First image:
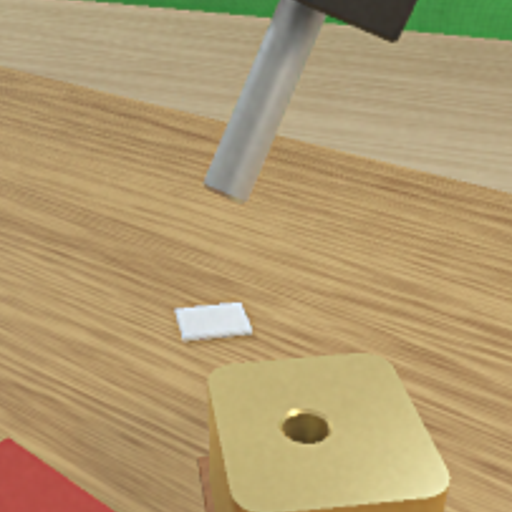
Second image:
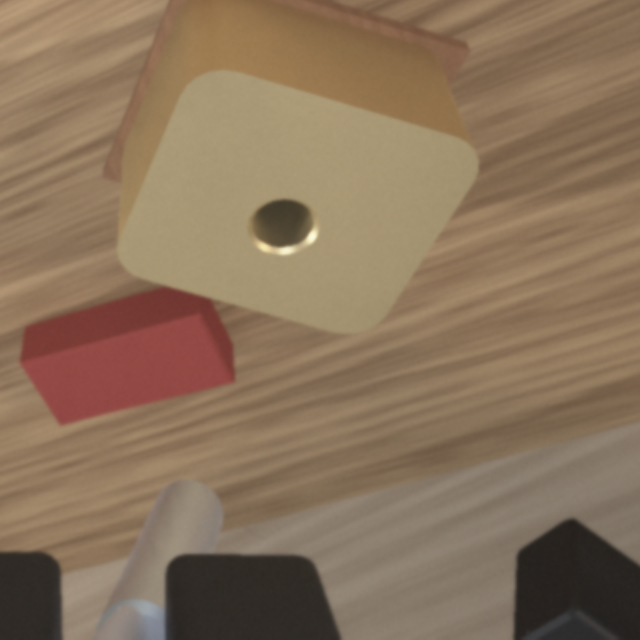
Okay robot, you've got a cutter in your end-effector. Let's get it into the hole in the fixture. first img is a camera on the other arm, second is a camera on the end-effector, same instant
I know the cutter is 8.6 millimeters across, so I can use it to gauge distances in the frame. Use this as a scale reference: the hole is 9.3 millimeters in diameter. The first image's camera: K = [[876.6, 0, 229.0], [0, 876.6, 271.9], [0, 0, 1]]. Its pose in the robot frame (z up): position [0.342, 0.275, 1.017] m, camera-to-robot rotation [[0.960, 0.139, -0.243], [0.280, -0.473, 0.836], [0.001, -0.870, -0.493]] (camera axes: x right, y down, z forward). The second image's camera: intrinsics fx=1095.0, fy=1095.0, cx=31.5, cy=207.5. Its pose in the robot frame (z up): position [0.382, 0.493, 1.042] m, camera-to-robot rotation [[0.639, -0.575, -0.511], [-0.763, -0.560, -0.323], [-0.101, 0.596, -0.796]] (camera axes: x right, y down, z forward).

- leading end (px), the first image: [223, 196]
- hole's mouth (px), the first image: [306, 425]
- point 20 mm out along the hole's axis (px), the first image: [310, 340]
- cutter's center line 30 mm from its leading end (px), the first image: [290, 38]
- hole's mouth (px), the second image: [283, 226]
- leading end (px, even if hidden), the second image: [189, 510]
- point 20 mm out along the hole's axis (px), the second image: [295, 315]
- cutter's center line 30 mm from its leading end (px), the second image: [150, 614]
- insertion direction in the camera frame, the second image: [0.10, -0.60, 0.80]
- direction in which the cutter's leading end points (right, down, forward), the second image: [0.27, -0.08, 0.96]
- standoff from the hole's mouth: 45 mm
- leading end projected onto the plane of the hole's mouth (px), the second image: [185, 278]
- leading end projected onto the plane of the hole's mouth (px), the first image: [223, 400]
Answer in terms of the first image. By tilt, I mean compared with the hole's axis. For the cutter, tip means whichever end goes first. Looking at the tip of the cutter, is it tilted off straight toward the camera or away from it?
Toward
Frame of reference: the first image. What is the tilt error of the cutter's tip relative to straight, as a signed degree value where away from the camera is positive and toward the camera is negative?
-25°
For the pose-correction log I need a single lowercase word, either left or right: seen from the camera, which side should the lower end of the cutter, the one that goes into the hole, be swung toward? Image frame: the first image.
right
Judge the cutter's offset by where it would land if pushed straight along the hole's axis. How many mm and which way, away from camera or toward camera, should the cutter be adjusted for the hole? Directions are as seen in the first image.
7 mm toward the camera.
